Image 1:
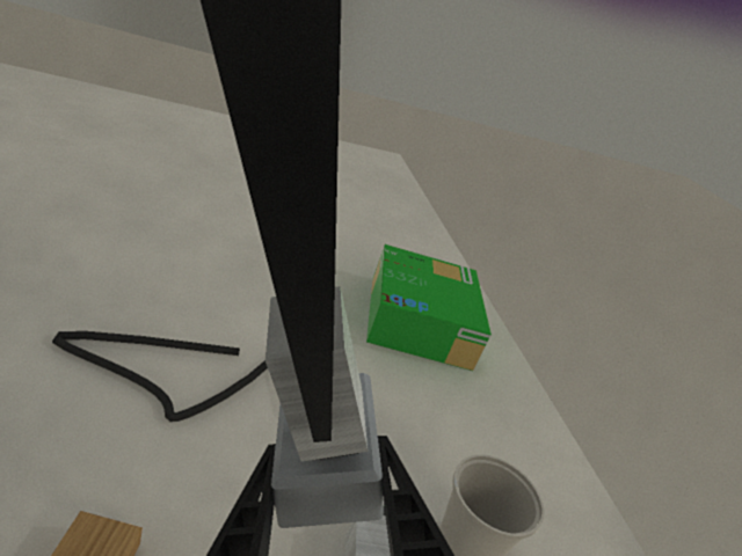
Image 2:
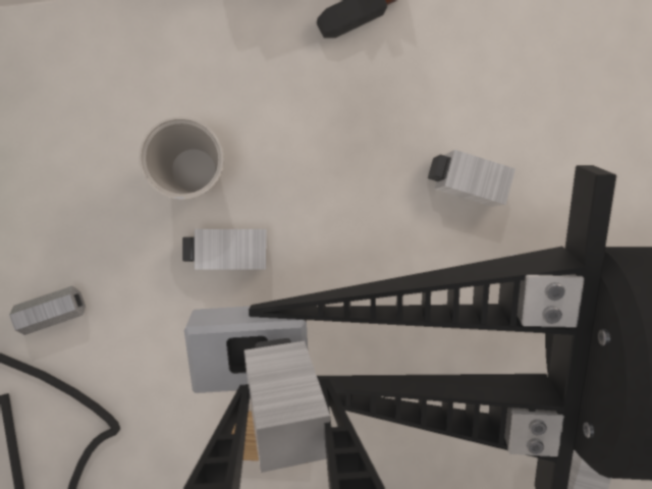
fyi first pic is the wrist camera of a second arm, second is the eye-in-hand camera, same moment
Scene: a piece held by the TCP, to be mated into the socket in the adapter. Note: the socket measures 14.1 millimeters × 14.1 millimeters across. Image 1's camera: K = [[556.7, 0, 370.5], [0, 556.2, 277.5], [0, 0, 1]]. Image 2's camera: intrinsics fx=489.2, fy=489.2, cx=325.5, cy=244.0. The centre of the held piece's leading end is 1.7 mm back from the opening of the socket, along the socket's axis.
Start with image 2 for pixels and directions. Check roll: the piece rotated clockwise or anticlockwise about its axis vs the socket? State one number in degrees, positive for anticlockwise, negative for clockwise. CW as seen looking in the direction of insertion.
0
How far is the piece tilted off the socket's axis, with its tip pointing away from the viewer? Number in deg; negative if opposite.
-5
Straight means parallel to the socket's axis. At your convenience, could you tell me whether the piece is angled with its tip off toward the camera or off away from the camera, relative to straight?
Toward
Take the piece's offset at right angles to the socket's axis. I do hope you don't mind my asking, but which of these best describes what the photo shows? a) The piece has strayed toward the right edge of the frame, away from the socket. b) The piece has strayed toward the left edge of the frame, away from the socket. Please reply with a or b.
a
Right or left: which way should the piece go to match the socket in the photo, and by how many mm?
Left, 8.8 mm
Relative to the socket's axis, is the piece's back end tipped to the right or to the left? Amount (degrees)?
11° right
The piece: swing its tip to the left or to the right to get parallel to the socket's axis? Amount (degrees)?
11° right
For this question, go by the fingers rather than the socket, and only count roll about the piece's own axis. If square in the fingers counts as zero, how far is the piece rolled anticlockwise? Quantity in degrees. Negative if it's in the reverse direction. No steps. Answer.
-1
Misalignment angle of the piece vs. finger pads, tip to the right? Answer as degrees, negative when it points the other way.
-10
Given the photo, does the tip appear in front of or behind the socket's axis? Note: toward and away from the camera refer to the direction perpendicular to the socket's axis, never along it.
in front
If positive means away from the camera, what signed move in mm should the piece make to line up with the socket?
+2.3 mm
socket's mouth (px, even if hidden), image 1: (334, 419)
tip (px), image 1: (337, 437)
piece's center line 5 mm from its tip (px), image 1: (334, 425)
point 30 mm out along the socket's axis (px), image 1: (326, 328)
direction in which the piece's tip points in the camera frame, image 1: [0.13, 0.78, 0.61]
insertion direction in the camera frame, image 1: [0.03, 0.88, 0.47]
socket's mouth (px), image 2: (248, 354)
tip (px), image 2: (273, 353)
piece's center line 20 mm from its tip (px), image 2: (282, 391)
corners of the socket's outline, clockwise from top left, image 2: (226, 338), (266, 336), (269, 370), (230, 373)
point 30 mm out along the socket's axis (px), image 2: (240, 408)
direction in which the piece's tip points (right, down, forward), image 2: [-0.24, -0.40, 0.88]
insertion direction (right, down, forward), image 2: [-0.07, -0.31, 0.95]
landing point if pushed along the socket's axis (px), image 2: (273, 351)
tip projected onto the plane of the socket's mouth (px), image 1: (337, 442)
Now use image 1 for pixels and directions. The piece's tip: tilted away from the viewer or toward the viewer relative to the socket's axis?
away
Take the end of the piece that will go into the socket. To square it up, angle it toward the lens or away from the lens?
Toward the lens
